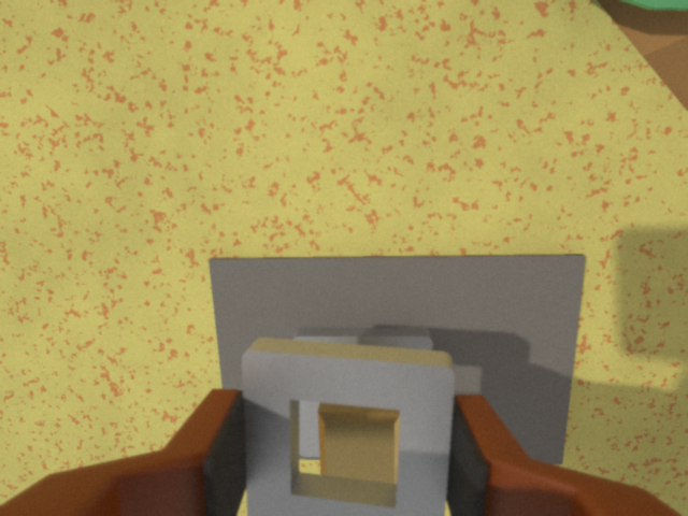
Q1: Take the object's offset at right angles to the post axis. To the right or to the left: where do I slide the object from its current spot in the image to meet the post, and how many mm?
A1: To the right, 3 mm
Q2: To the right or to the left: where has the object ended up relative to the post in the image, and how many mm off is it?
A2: To the left, 3 mm
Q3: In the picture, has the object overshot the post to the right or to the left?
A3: It has overshot to the left.
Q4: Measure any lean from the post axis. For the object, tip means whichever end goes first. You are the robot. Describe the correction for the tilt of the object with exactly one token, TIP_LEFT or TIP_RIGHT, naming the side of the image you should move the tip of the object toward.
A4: TIP_LEFT
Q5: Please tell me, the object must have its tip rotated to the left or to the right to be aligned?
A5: To the left.
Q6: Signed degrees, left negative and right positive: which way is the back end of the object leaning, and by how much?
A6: -6°
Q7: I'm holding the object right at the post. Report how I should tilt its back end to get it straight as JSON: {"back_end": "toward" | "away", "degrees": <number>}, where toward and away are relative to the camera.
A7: {"back_end": "away", "degrees": 2}
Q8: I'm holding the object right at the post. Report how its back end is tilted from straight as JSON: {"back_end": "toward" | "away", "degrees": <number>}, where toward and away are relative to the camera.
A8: {"back_end": "toward", "degrees": 2}
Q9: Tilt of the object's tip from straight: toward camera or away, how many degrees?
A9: Away, 2°
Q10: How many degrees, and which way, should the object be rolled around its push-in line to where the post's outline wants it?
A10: 2° counterclockwise.
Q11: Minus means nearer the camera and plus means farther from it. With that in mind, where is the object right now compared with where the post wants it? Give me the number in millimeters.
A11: -17 mm
